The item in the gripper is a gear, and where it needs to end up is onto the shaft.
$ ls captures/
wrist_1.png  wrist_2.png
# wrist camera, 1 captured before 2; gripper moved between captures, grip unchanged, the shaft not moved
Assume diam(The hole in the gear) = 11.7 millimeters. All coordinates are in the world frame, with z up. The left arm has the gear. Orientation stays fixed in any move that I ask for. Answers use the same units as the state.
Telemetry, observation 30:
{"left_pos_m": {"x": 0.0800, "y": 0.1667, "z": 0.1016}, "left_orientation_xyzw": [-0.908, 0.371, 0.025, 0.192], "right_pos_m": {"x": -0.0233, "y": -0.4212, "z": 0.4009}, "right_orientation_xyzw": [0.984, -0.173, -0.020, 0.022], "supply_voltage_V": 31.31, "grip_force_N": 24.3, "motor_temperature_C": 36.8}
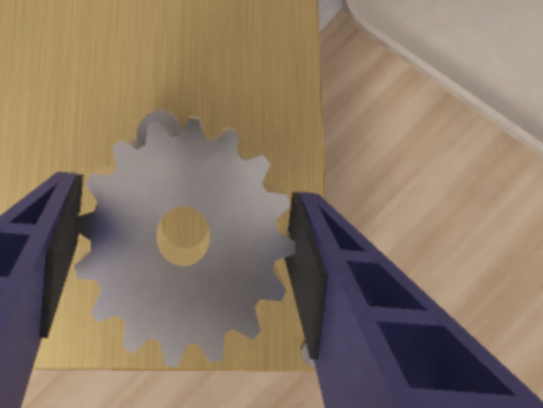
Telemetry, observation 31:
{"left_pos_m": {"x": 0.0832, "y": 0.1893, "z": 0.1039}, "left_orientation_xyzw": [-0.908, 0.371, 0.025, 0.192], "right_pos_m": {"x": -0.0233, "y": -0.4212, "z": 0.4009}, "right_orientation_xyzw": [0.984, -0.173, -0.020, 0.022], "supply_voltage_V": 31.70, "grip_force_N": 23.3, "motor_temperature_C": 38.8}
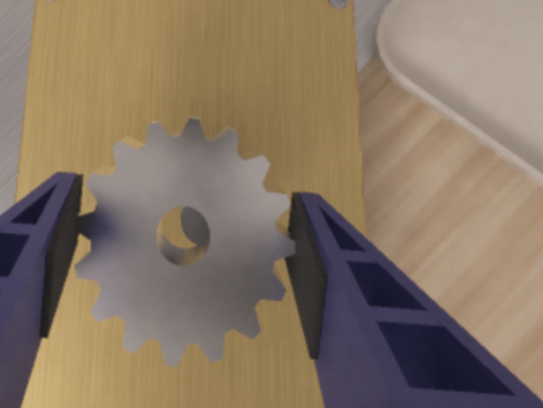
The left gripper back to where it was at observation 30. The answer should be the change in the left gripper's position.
{"x": -0.0032, "y": -0.0226, "z": -0.0023}
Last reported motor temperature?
38.8 C
